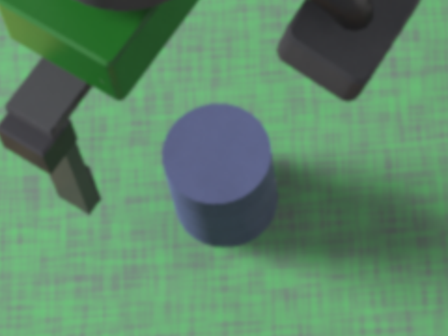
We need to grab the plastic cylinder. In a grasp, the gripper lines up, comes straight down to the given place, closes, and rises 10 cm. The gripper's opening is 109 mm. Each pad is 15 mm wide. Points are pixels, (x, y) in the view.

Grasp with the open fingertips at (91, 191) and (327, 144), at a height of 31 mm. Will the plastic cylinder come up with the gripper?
Yes
